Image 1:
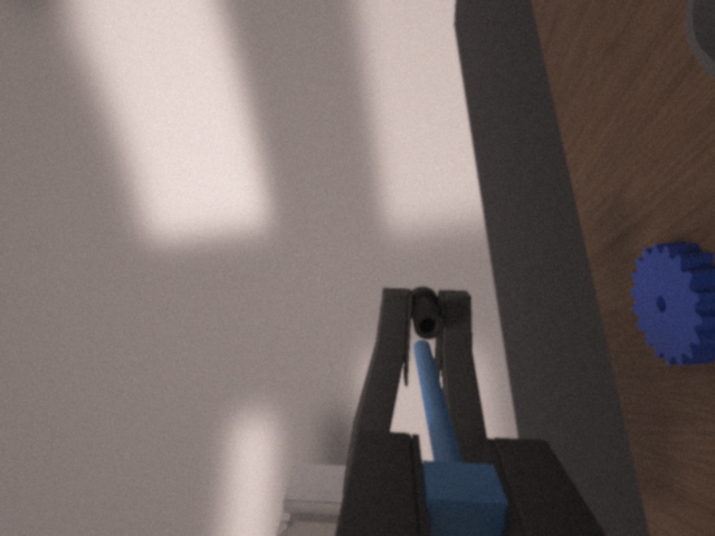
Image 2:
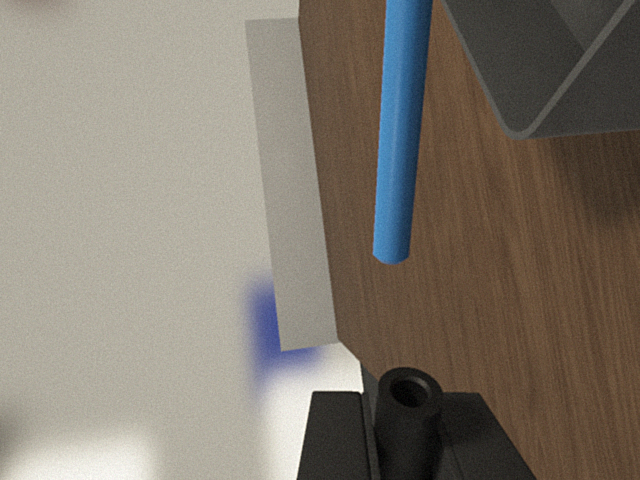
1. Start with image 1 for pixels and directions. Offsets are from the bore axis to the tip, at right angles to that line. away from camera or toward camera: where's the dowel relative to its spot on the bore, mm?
toward camera, 4 mm

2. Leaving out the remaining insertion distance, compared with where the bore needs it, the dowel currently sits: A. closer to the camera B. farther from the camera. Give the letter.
A

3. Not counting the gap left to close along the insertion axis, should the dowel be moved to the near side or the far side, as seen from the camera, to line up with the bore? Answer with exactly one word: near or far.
far

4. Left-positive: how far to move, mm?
-3 mm

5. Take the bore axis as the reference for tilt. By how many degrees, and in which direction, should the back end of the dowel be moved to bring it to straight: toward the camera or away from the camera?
4.3°, away from the camera

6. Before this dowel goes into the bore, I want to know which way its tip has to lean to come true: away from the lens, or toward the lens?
Toward the lens

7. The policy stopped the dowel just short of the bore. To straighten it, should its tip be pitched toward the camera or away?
Its tip should be pitched toward the camera.
